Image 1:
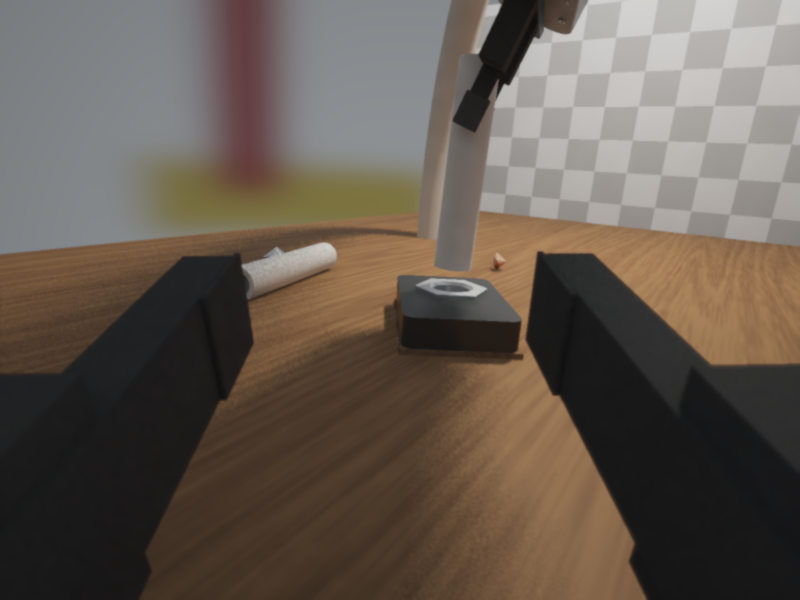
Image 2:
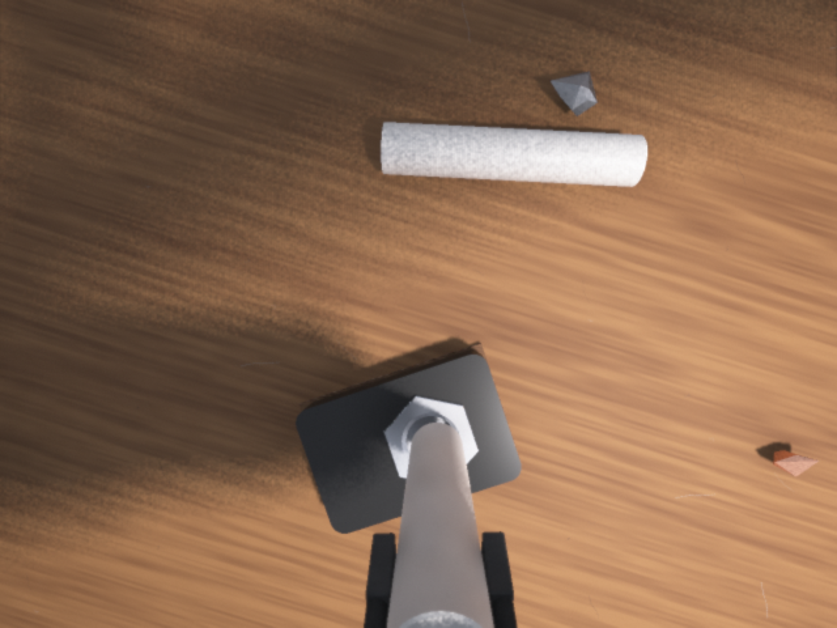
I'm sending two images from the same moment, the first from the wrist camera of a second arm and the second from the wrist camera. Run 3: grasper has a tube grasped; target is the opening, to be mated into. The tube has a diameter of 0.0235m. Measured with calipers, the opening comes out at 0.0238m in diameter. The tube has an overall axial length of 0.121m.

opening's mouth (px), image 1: (451, 286)
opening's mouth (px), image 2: (431, 441)
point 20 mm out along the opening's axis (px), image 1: (454, 255)
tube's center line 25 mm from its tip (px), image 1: (457, 227)
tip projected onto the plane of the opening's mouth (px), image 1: (450, 285)
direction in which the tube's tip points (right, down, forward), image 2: [0.01, -0.10, 0.99]
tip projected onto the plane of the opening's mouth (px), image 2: (436, 439)
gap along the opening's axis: 12 mm
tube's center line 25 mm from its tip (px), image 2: (437, 470)
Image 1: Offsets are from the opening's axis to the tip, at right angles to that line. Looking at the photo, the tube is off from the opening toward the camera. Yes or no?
No
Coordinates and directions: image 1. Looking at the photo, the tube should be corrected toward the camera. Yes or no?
Yes
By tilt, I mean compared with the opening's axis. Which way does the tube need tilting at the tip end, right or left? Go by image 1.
Right
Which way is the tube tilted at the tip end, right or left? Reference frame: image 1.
Left
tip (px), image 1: (452, 267)
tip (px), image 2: (436, 447)
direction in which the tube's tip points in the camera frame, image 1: [-0.10, 0.95, 0.28]
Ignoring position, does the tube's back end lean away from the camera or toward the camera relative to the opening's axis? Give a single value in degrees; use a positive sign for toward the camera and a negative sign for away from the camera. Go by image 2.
-2
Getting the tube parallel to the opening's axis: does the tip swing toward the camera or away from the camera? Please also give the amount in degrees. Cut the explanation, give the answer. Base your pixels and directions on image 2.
2 deg away
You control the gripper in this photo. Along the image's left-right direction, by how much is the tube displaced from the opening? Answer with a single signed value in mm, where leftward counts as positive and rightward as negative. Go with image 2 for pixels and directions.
-3 mm
